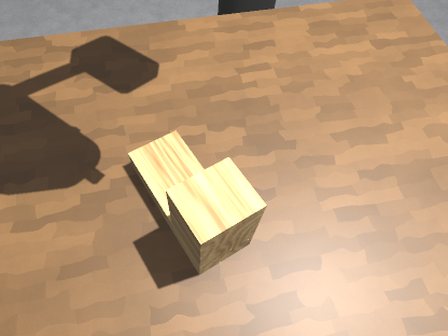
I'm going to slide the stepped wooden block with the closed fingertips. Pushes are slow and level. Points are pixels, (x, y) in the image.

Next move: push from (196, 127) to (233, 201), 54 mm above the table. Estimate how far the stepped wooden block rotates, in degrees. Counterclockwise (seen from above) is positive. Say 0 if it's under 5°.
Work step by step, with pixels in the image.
In the image, it goes mostly down.
The center of mass is at (199, 205). Projected to the push's height, it's at (199, 183).
The push's line passes right of the center of mass.
Pushing down, right of the center of mass, turns it clockwise.
Answer: -24
